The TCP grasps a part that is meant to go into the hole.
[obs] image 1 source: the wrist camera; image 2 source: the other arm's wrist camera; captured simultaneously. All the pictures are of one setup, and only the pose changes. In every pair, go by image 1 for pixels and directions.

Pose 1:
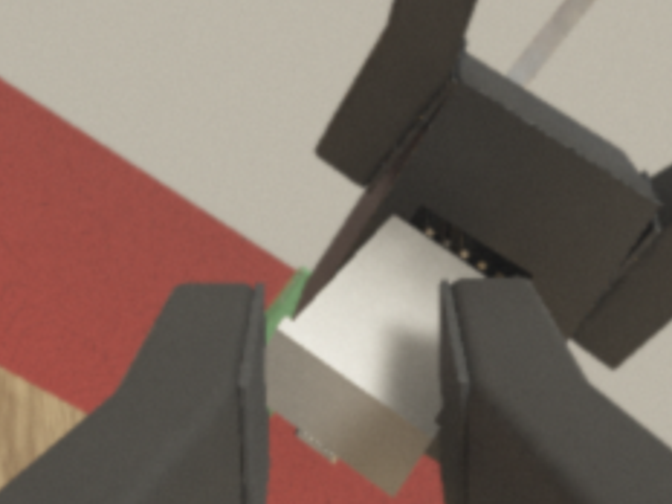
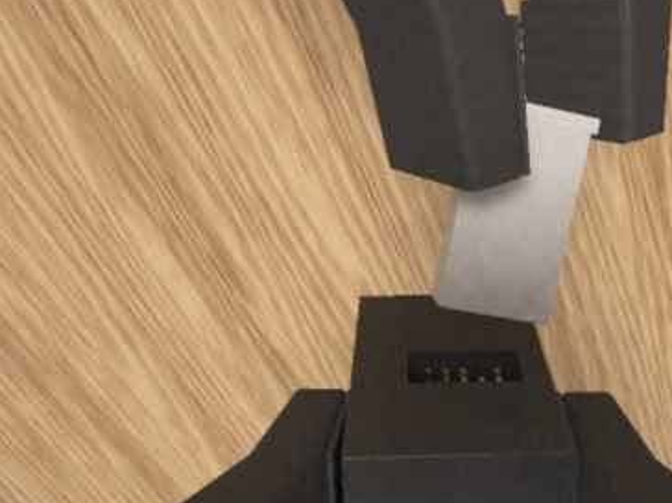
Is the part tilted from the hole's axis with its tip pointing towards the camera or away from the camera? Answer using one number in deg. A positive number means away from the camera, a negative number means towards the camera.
-8.1
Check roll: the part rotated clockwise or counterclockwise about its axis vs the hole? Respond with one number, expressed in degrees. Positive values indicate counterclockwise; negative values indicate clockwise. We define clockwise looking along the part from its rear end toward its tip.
2.6
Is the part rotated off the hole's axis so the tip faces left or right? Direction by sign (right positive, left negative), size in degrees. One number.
18.8
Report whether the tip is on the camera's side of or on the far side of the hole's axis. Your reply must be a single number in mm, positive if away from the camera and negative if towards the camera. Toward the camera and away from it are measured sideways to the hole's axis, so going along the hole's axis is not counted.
-2
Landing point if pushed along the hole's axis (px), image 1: (437,253)
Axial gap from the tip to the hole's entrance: 9 mm

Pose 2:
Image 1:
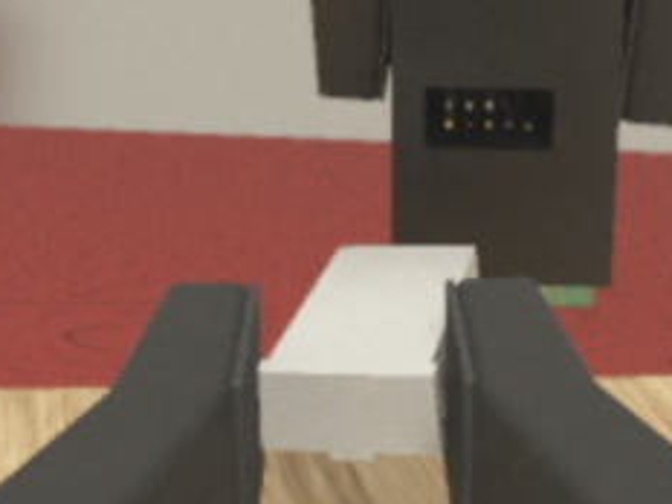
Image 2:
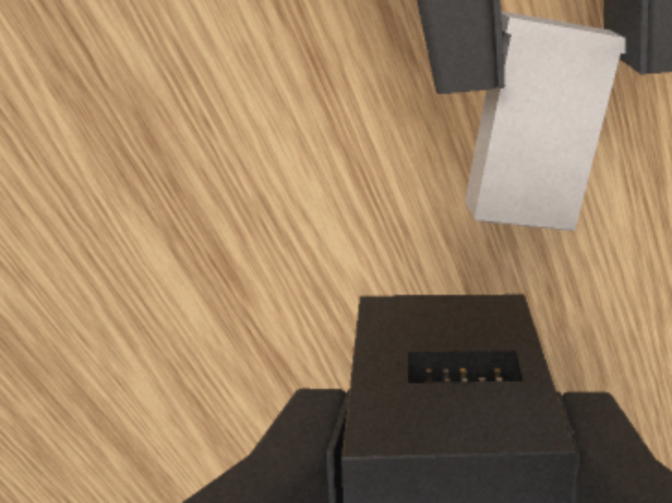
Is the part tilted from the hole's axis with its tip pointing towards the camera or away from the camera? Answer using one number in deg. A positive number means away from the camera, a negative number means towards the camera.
-1.3
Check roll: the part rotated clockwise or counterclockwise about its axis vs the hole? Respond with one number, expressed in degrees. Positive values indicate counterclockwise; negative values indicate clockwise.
6.1
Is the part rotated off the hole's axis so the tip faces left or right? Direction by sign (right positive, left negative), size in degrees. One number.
8.6
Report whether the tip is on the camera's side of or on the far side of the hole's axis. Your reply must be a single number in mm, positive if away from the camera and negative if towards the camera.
14
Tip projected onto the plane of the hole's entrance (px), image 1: (418,215)
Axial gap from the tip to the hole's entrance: 18 mm
